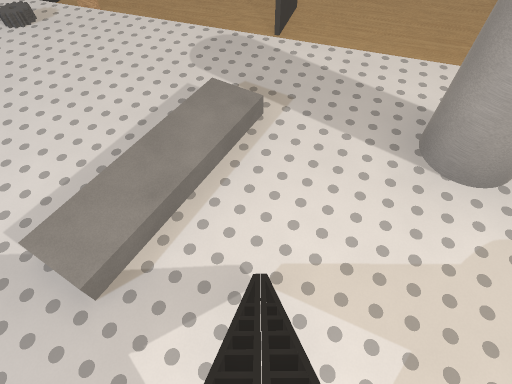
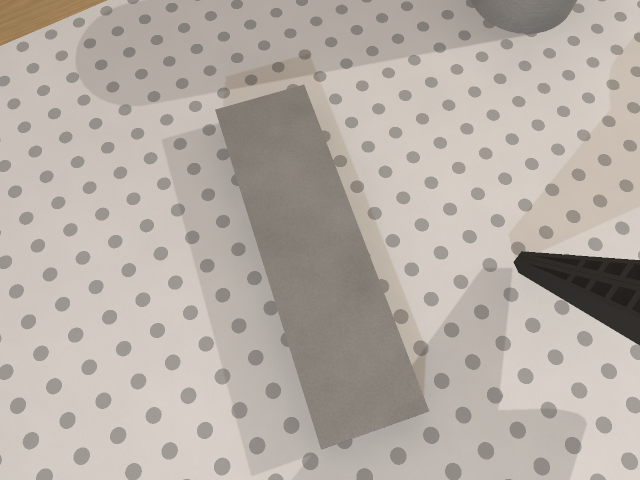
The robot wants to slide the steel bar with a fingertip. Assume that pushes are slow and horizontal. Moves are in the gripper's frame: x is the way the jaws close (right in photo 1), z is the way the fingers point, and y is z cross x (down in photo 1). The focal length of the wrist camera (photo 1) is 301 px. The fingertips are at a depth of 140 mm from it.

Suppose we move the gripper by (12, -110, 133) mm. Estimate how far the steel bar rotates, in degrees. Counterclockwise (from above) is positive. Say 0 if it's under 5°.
0
